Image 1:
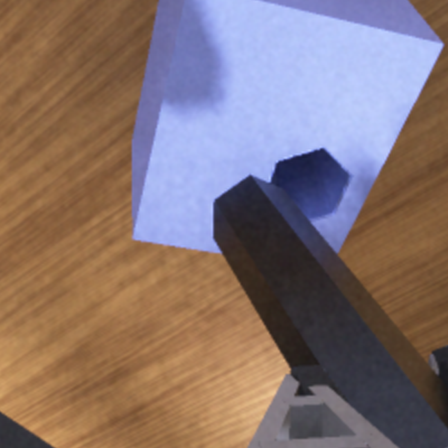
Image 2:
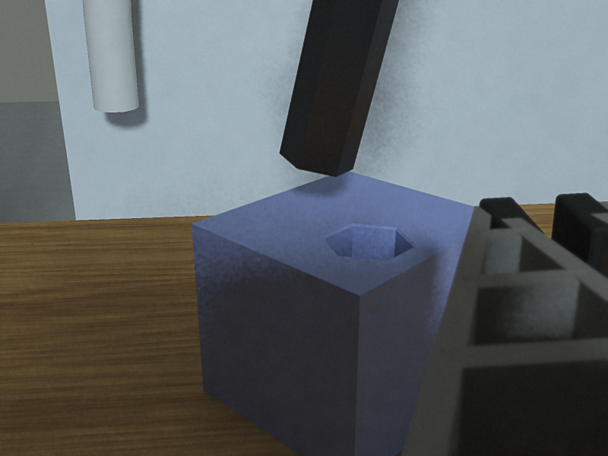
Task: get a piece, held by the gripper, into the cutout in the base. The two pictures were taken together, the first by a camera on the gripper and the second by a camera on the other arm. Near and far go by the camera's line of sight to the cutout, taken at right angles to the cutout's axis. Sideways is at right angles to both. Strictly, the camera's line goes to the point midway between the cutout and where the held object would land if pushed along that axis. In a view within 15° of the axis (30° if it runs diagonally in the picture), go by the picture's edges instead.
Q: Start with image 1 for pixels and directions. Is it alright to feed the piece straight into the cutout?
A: Not yet. Swing the piece's back end 13 deg to the left, pivoting on its tip. Roll it 14 deg clockwise, as seen from its back end. Move the piece 16.7 mm to the right and 11.3 mm further from the camera. Then slide it straight in.
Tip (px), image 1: [247, 213]
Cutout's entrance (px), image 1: [306, 189]
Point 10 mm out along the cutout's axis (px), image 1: [312, 208]
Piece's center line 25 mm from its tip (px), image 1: [283, 264]
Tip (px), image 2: [316, 161]
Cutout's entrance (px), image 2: [368, 241]
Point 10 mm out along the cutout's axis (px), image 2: [369, 207]
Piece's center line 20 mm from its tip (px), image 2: [332, 94]
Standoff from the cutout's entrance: 18.7 mm
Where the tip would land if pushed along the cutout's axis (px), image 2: [315, 221]
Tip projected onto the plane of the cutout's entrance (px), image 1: [239, 176]

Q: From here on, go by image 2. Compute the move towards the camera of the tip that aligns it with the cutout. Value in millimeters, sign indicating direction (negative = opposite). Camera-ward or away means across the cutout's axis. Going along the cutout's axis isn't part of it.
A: 13.3

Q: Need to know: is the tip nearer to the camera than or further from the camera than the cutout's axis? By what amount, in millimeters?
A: 13.3 mm further
